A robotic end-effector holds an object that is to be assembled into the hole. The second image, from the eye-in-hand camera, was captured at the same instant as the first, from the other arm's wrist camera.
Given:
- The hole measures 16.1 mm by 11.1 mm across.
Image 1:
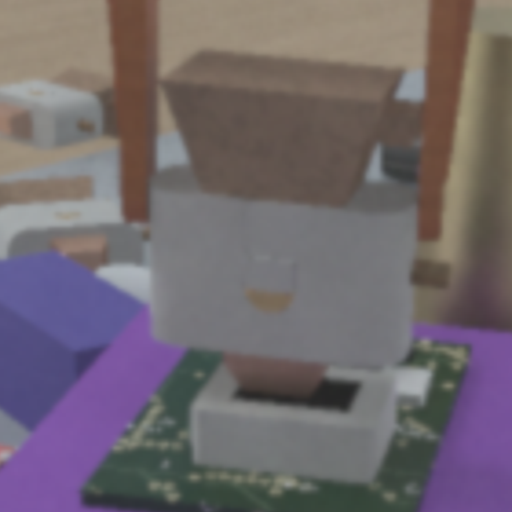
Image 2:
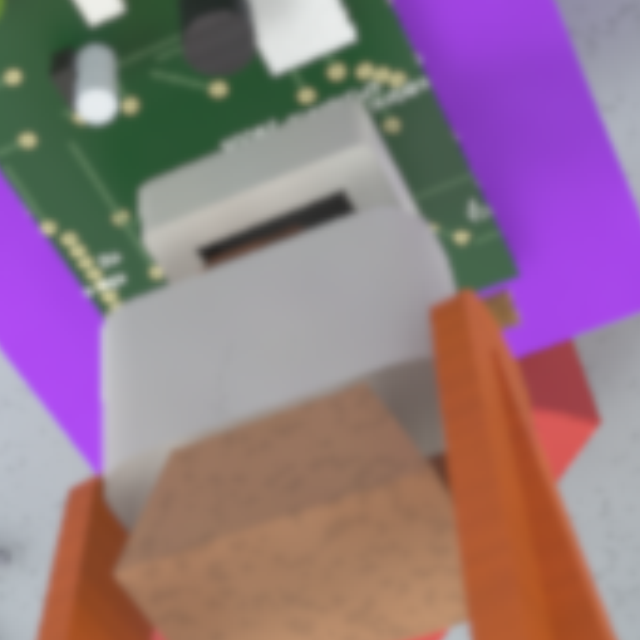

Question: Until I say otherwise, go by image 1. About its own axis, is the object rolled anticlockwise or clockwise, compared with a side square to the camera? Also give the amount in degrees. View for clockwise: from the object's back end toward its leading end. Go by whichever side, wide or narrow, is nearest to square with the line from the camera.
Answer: Clockwise, 13°
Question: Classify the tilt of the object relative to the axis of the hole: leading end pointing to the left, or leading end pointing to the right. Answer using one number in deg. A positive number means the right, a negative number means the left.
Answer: 0
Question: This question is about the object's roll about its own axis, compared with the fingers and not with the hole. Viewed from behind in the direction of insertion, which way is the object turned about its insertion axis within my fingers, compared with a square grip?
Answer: Clockwise
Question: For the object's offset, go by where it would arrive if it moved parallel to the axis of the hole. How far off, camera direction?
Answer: 1 mm too far from the camera.
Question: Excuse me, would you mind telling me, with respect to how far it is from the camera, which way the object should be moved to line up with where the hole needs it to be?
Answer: Nearer the camera
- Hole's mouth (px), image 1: x=297, y=390
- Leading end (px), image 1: x=280, y=385
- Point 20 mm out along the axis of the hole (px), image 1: x=301, y=252
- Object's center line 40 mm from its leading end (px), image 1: x=286, y=97
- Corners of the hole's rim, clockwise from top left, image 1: x=250, y=369, x=361, y=382, x=347, y=412, x=231, y=399
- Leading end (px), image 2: x=265, y=262
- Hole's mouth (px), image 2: x=290, y=257
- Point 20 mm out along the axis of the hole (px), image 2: x=313, y=392
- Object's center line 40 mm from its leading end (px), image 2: x=309, y=564
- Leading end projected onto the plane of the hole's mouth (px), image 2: x=265, y=262
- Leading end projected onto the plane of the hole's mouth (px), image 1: x=280, y=386
